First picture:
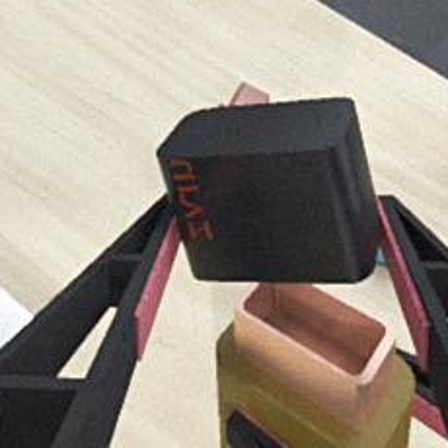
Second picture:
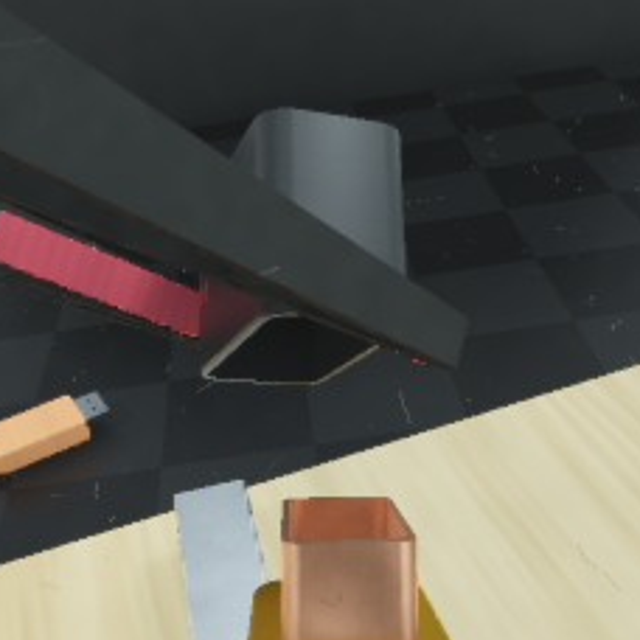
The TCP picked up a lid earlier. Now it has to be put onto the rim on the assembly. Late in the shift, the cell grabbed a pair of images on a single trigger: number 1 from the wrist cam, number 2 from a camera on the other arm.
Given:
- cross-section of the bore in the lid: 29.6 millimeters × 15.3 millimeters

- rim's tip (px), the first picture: [313, 317]
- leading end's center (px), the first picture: [286, 248]
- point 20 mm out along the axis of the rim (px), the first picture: [315, 233]
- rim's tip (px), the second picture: [342, 517]
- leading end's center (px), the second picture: [295, 354]
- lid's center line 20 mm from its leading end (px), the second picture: [292, 200]
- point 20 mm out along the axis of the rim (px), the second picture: [339, 347]
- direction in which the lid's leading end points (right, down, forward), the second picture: [0.02, 0.97, -0.26]
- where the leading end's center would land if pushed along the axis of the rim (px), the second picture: [298, 513]
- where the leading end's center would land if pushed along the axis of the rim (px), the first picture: [286, 329]
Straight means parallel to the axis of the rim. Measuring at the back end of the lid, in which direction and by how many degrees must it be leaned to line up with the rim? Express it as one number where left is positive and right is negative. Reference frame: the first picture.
-13°
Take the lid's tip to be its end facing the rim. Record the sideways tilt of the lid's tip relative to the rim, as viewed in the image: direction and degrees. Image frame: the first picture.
Right, 13°
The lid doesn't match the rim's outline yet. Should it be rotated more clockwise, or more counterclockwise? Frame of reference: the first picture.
It should be rotated more clockwise.
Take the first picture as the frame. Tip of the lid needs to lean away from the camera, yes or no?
Yes
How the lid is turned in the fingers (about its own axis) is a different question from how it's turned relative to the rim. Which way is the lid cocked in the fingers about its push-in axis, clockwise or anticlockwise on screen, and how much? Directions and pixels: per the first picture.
clockwise, 15°
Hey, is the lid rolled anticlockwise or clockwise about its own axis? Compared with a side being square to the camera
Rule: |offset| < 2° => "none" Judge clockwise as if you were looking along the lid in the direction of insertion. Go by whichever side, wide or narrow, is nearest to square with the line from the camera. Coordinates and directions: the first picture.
clockwise
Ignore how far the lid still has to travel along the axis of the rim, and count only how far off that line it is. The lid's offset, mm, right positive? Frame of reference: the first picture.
-4.8 mm
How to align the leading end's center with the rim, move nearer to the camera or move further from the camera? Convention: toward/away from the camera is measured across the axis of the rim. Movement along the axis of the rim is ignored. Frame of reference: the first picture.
further
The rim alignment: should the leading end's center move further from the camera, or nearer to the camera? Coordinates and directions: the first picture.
further
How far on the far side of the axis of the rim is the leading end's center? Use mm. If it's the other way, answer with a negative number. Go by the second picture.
2.4
